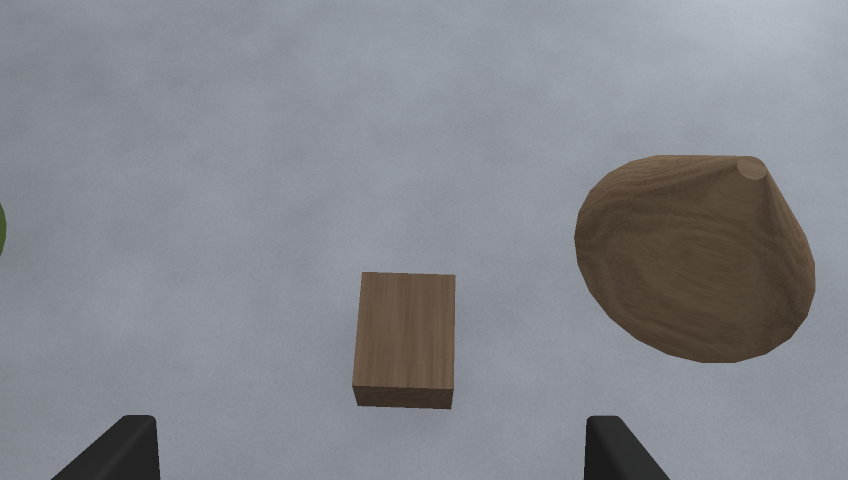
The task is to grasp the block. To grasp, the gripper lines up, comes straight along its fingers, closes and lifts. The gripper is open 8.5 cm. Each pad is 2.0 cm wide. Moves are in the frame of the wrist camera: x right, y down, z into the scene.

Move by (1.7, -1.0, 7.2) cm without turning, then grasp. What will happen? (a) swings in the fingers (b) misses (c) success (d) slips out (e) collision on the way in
c
